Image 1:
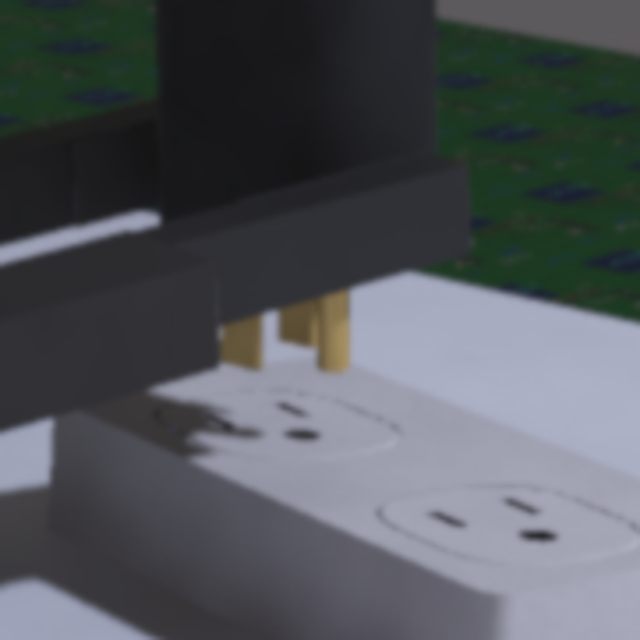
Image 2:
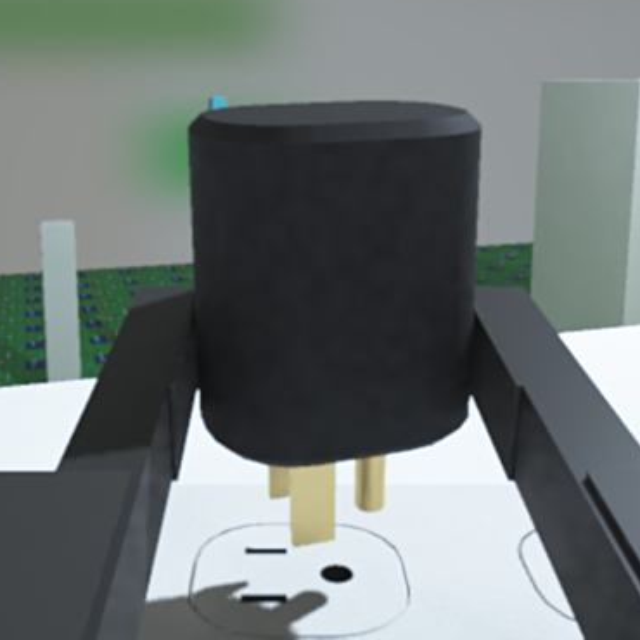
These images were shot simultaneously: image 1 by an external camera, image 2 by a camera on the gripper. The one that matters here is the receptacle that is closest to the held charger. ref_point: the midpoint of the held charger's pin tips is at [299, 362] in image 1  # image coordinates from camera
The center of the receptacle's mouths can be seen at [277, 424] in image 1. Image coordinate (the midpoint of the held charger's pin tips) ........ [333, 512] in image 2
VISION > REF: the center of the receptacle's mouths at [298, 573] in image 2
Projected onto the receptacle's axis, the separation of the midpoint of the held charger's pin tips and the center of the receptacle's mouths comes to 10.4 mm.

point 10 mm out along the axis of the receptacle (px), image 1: [281, 355]
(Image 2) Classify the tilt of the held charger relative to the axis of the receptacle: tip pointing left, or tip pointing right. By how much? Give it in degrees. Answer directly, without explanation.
right, 1°
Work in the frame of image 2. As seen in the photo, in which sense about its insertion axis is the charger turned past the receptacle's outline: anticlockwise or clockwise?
anticlockwise
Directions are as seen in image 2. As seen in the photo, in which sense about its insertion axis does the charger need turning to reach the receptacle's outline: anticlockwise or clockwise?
clockwise
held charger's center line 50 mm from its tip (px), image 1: [295, 11]
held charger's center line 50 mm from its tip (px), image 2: [333, 185]
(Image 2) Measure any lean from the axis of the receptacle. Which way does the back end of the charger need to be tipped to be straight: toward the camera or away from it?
The back end needs to be tipped away from the camera.
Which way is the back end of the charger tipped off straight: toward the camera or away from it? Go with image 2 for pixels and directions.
The back end is tipped toward the camera.
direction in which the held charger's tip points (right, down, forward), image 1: [0.00, 0.97, 0.24]
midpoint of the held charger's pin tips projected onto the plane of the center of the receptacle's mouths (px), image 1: [295, 434]
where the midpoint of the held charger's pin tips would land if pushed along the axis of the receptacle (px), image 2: [332, 576]
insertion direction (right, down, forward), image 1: [-0.06, 0.98, 0.21]
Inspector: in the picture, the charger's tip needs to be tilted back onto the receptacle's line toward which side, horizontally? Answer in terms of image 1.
Left
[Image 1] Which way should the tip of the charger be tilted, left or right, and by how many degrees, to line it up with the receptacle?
Left, 4 degrees
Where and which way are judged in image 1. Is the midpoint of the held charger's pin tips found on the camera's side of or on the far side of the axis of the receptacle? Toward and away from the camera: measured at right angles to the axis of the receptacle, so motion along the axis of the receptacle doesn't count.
camera's side
